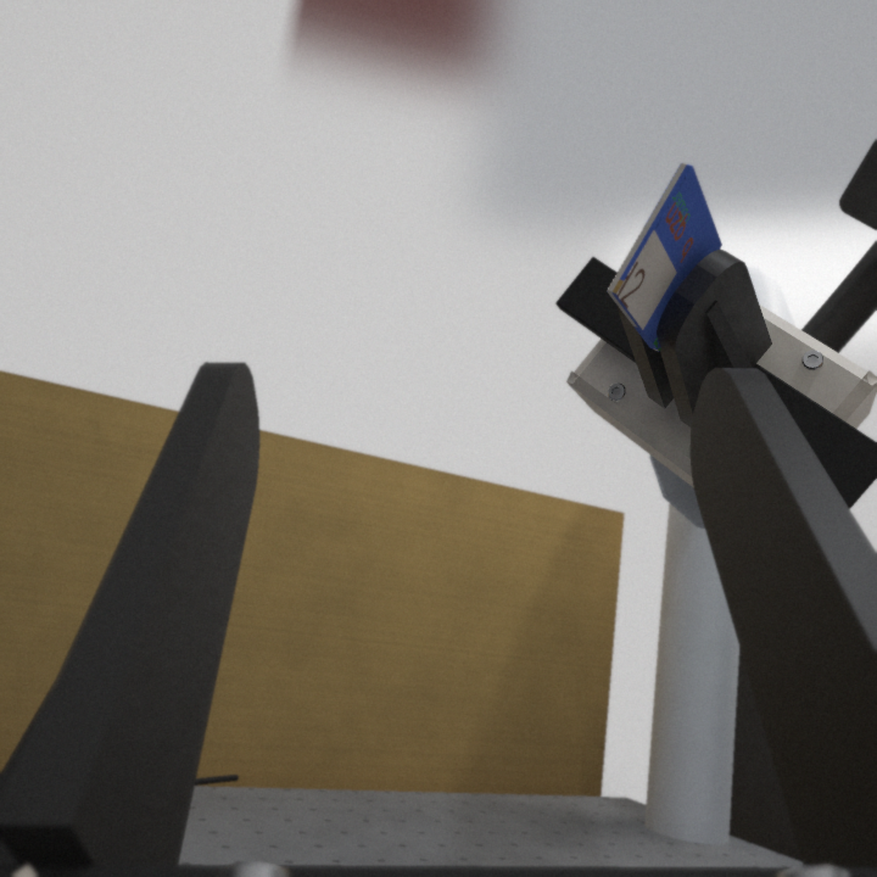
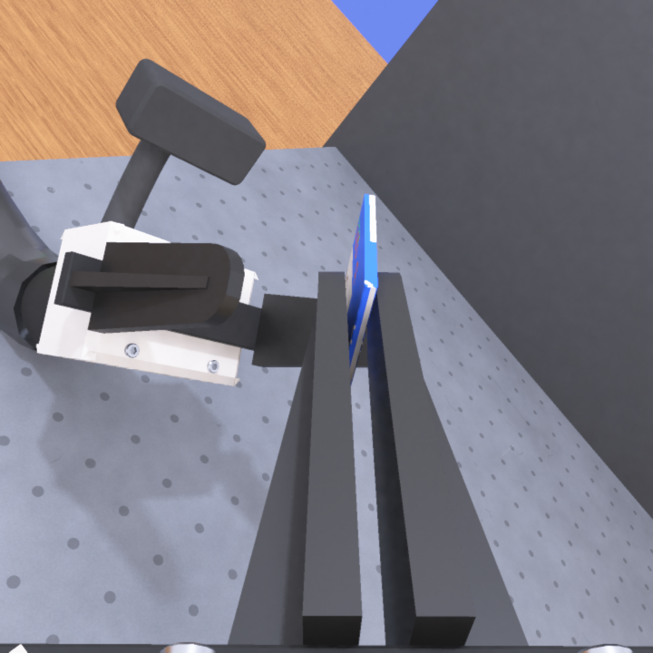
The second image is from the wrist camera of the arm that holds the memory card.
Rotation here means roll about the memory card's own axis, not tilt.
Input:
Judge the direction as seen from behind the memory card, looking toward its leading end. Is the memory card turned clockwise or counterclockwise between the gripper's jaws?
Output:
Clockwise
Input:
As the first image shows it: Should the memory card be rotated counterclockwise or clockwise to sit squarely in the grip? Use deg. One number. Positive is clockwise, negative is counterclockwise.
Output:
9
